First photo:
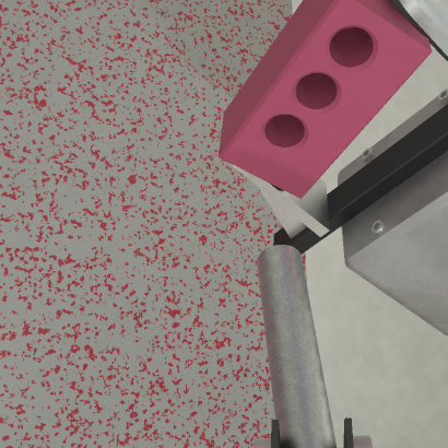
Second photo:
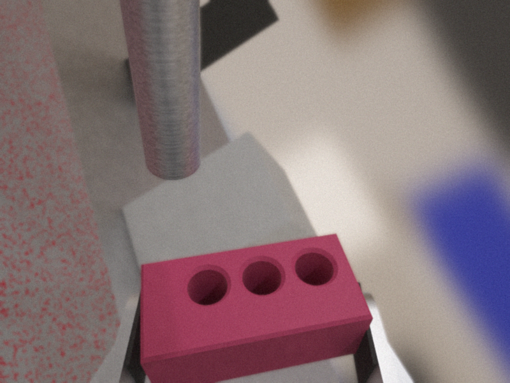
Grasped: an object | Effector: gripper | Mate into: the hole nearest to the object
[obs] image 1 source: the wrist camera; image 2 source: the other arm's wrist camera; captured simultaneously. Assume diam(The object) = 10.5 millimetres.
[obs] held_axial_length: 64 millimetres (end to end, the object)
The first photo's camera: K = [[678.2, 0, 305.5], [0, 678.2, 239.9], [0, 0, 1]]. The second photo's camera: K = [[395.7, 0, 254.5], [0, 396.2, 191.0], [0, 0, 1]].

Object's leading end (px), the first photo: (279, 260)
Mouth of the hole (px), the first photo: (284, 133)
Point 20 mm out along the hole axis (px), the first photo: (284, 179)
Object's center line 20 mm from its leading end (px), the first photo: (289, 327)
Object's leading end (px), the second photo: (173, 159)
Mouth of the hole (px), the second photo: (207, 284)
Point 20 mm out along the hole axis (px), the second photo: (200, 240)
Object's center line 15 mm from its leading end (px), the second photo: (168, 94)
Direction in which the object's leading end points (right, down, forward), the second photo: [-0.10, 0.64, 0.76]
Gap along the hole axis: 46.8 mm
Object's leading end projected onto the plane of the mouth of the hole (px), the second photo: (198, 287)
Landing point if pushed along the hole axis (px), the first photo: (281, 140)
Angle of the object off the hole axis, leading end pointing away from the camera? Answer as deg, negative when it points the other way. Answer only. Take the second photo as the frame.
5
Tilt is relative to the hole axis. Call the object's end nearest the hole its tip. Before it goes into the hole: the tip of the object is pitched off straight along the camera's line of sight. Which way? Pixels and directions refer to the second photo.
Away from the lens
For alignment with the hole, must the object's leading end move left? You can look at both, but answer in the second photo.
No
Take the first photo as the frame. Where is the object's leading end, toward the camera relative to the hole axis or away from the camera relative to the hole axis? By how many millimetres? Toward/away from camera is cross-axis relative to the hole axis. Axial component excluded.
Away, 2.4 mm
